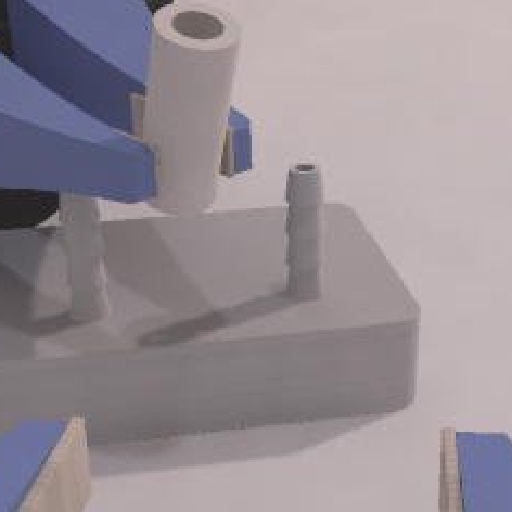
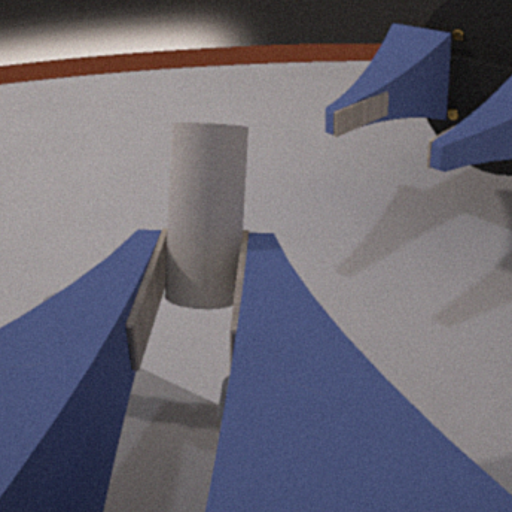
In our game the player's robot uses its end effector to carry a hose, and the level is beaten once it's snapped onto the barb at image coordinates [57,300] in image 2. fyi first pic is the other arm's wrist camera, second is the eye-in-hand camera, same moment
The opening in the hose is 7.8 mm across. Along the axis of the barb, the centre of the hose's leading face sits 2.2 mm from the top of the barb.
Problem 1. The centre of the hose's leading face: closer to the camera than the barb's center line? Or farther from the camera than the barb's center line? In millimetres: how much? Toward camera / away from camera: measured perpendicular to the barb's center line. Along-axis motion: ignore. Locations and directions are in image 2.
8 mm closer
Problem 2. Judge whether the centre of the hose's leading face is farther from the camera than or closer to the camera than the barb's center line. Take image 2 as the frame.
Closer
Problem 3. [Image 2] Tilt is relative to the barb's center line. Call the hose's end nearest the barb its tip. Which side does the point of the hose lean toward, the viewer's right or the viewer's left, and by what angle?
The viewer's left, 8°
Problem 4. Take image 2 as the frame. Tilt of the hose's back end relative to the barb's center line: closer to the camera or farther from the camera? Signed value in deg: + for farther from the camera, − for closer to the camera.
18
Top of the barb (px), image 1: [304, 167]
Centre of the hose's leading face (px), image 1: [176, 191]
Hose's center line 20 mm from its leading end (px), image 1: [190, 85]
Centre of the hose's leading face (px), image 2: [201, 299]
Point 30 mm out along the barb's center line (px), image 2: [32, 146]
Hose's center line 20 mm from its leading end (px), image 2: [207, 184]
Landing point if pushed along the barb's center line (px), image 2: [202, 310]
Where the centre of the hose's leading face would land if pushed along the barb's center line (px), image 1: [177, 204]
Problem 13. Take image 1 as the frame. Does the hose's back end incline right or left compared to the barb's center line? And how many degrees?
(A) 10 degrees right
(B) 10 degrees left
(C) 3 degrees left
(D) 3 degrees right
A
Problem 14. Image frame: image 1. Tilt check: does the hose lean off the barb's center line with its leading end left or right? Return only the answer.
Left
